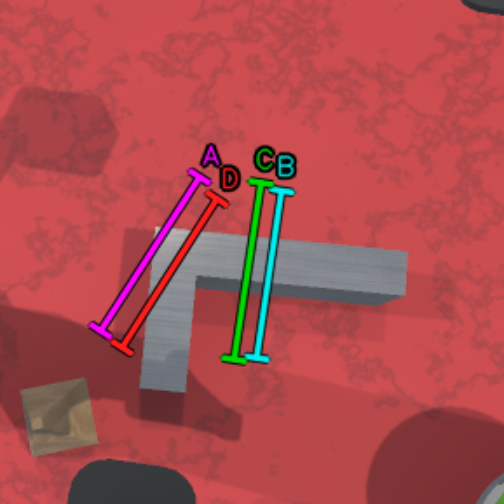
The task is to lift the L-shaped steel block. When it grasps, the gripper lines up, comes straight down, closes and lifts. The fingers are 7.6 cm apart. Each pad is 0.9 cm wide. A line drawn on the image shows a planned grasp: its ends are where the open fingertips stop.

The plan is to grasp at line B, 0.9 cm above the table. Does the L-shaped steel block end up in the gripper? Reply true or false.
true
